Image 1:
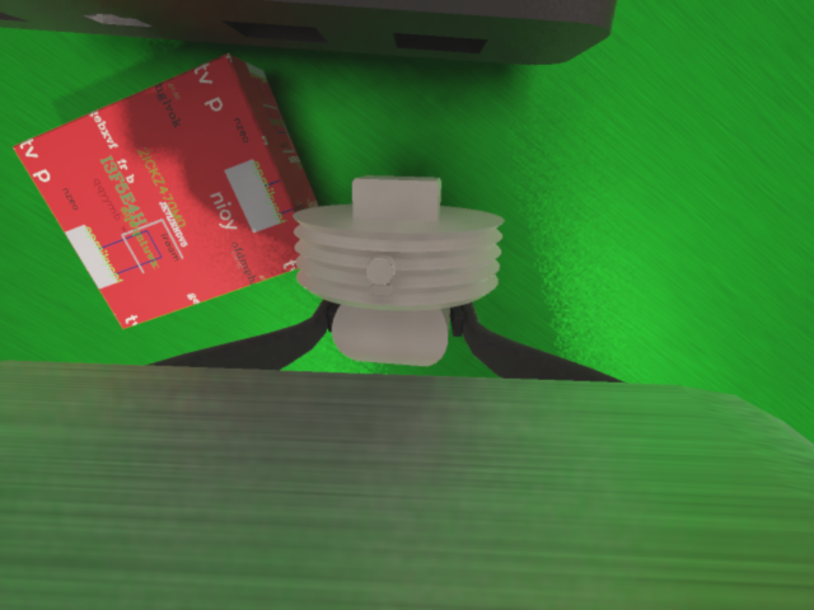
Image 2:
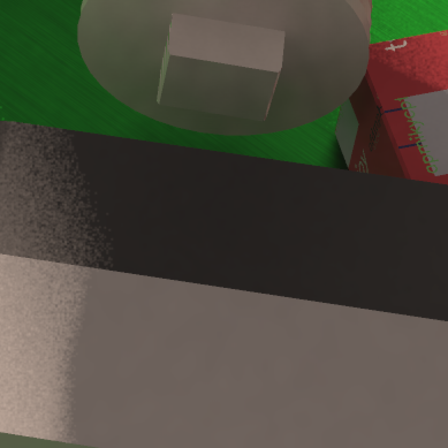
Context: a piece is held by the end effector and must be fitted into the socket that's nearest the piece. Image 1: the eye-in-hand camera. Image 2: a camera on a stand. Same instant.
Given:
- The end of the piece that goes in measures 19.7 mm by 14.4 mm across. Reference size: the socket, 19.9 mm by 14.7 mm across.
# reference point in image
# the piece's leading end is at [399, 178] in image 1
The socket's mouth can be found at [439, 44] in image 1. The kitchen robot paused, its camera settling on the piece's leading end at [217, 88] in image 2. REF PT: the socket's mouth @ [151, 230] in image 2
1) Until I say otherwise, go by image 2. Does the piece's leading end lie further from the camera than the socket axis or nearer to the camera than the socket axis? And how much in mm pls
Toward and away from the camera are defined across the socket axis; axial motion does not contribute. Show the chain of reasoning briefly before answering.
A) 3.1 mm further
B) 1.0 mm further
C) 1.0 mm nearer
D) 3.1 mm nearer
Image 2: tip at [217, 88], socket at [151, 230]
Image 1: tip at [399, 178], socket at [439, 44]
Let g be the gap along the axis, d the offset away from image 2's camera, and s the offset to the right in image 2
s ≈ 6.8 mm
In image 2 it looks 26.1 mm out along the axis: 0.83 g - 0.56 d + 0.01 s = 26.1
In image 1 it looks 28.2 mm out along the axis: 0.98 g + 0.19 d + 0.01 s = 28.2
Solving: g = 29.3 mm, d = -3.1 mm
So: D
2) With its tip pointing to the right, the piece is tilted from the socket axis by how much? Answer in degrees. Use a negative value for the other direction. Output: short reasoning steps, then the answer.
Tip at [217, 88]
10 mm back along its center line: [222, 44]
If it were straight, that would be at [225, 44]
The difference has a component of 2.6 px to the left
At about 5.68 px/mm, that's 2.6 / 5.68 = 0.5 mm
Its rear end leans asin(0.5 / 10) = 3° that way, so its tip points to the right
So: 3
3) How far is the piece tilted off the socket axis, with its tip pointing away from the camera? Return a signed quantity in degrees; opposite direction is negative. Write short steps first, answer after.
Tip at [217, 88]
10 mm back along its center line: [222, 44]
If it were straight, that would be at [225, 44]
The difference has a component of 0.0 px nearer to the camera
At about 3.79 px/mm, that's 0.0 / 3.79 = 0.0 mm
Its rear end leans asin(0.0 / 10) = 0° that way
So: 0
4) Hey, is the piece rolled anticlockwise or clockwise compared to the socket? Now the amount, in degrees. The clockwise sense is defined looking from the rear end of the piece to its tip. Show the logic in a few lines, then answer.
Across its tip, its midline runs from [164, 80] to [270, 97]
Matched to the socket, that would run from [163, 83] to [271, 94]
So it's rolled about 5° anticlockwise
So: 5° anticlockwise
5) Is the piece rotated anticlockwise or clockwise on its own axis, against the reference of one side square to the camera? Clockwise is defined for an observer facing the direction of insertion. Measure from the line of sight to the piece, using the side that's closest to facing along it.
Anticlockwise
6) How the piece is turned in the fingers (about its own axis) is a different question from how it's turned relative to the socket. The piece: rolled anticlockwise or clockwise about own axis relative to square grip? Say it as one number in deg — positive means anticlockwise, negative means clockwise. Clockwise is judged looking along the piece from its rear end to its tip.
5
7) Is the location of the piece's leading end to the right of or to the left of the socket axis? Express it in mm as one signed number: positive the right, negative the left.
6.8
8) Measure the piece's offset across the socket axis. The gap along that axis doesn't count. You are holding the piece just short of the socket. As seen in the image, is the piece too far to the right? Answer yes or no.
Yes
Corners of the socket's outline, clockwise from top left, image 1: [392, 32], [488, 39], [479, 53], [396, 47]
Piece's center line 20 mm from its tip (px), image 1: [397, 259]
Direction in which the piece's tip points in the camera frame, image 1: [0.02, -0.94, -0.34]
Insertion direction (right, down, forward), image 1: [0.07, -0.94, -0.34]
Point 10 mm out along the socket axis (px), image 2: [160, 182]
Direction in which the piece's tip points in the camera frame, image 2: [-0.12, 0.87, -0.47]
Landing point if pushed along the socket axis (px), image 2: [193, 226]
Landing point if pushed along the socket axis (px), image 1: [407, 38]
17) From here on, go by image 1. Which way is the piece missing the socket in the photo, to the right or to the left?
It's missing it to the left.
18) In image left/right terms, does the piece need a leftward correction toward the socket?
No
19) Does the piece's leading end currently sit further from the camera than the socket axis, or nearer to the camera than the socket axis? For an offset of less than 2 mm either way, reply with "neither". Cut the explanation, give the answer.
Nearer
